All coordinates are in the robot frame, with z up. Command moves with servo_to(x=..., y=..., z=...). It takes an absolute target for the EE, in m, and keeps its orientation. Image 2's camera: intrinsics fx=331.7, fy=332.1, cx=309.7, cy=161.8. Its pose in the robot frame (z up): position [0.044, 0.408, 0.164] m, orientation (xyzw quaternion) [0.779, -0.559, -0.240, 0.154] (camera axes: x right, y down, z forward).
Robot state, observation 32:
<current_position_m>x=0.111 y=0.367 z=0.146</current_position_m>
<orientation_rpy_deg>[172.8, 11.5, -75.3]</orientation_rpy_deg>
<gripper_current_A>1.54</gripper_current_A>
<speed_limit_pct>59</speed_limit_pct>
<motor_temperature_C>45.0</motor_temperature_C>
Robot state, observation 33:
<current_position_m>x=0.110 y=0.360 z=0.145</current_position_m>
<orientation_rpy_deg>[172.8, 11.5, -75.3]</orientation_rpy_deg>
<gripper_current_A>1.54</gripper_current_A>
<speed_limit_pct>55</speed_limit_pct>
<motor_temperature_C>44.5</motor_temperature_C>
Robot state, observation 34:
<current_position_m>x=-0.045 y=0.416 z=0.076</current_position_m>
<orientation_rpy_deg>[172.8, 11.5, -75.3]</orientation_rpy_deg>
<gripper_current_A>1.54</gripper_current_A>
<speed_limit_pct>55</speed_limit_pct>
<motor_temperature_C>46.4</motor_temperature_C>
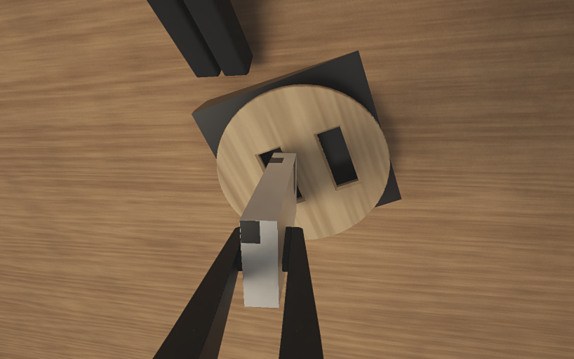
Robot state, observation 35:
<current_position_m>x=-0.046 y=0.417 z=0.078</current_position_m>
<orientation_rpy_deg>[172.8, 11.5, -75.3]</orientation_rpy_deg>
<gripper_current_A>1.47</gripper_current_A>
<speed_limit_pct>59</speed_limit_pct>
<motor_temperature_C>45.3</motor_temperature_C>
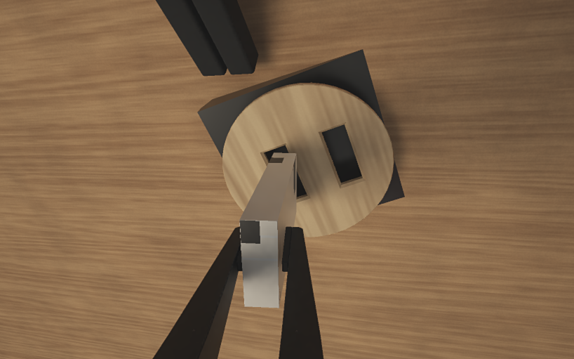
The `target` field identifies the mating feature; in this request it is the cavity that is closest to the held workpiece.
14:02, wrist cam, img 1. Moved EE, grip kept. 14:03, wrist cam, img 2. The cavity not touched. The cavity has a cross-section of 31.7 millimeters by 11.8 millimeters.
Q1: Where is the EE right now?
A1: x=-0.046 y=0.417 z=0.078

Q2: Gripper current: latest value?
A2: 1.47 A

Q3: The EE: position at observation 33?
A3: x=0.110 y=0.360 z=0.145
